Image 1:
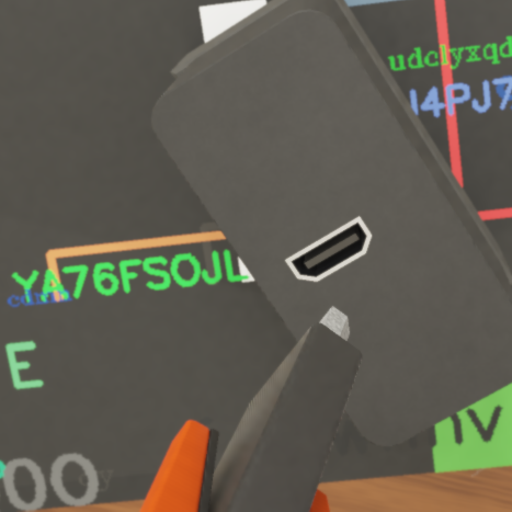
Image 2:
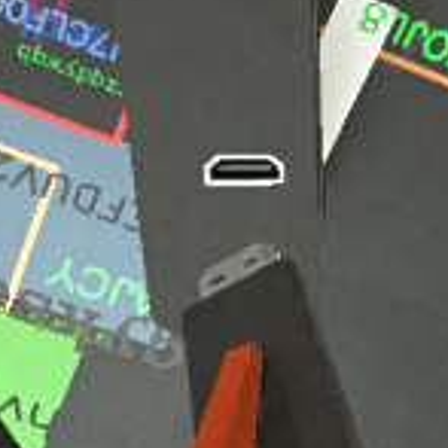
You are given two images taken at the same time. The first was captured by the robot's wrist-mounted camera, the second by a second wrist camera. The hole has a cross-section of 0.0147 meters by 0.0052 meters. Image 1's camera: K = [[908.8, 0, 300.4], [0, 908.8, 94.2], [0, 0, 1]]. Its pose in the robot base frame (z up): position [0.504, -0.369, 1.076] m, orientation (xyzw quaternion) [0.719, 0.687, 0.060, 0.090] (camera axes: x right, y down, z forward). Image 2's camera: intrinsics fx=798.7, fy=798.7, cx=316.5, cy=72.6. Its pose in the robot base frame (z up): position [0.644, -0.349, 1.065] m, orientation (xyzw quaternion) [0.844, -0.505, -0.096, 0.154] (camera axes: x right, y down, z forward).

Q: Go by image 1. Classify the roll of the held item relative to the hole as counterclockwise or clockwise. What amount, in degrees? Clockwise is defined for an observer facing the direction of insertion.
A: Counterclockwise, 24 deg
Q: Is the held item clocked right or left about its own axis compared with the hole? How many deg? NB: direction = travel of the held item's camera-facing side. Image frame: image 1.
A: Left, 24 deg
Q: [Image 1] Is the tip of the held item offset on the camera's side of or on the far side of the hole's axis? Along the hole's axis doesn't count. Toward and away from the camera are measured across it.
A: Far side
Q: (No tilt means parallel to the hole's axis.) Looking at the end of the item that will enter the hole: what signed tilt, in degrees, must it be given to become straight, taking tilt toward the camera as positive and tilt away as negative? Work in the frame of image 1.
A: -5°
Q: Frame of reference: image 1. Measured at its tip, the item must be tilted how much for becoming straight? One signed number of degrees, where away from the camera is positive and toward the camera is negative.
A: +5°
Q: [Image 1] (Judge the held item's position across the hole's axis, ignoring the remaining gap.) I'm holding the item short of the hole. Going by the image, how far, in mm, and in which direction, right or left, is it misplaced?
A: 1.6 mm, left
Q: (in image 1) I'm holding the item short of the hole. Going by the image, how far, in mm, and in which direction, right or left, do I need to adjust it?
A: 1.6 mm, right
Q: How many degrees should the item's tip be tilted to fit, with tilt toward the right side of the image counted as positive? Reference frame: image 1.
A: -13°
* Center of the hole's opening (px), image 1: [331, 252]
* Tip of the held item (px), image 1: [319, 345]
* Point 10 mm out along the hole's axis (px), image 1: [331, 274]
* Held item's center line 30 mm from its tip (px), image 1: [260, 482]
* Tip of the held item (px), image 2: [237, 264]
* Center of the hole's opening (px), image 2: [244, 169]
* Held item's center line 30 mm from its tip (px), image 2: [267, 399]
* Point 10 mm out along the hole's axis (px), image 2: [239, 193]
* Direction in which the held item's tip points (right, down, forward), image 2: [-0.22, -0.39, 0.89]
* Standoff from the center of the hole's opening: 33.9 mm
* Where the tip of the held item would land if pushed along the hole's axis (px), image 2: [253, 169]
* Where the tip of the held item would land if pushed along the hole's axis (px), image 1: [322, 257]
